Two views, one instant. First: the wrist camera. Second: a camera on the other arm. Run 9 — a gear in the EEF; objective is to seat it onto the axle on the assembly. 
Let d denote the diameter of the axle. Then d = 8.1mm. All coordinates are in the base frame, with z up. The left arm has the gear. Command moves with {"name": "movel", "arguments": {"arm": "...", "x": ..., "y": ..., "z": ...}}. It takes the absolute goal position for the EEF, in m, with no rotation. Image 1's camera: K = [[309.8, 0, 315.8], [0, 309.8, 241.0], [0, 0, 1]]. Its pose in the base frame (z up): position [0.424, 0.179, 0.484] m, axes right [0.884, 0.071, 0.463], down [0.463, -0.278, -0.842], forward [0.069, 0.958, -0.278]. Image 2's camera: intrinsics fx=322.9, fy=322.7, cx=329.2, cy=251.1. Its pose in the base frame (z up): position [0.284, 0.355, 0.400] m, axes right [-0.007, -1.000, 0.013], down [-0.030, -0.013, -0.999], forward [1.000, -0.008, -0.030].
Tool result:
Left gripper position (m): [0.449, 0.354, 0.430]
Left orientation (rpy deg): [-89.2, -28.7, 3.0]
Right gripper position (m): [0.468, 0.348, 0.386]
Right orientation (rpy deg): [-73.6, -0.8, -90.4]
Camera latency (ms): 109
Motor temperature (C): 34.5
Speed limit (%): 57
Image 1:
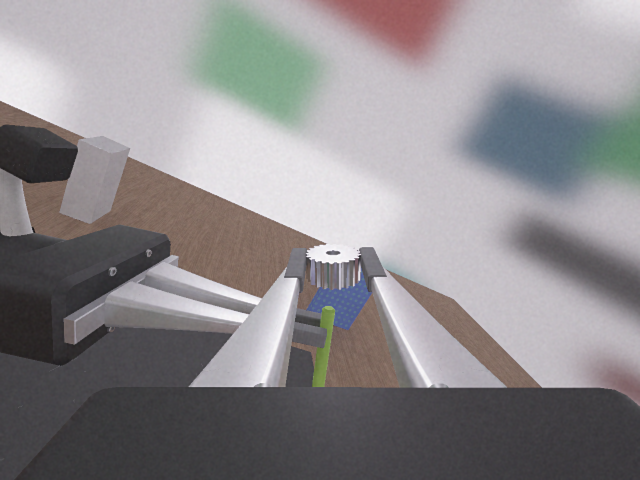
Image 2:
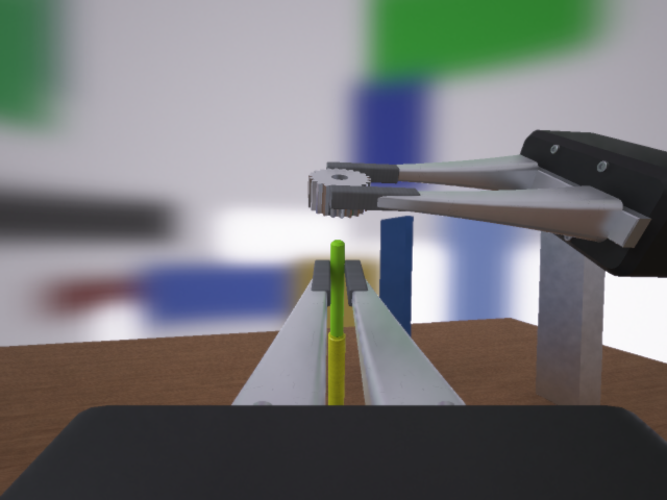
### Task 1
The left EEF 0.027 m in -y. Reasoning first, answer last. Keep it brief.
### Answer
Now at [0.449, 0.354, 0.430]
Move by [0.000, -0.027, 0.000]
x: 0.449 + 0.000 = 0.449
y: 0.354 - 0.027 = 0.327
z: 0.430 + 0.000 = 0.430
Final answer: {"name": "movel", "arguments": {"arm": "left", "x": 0.449, "y": 0.327, "z": 0.430}}
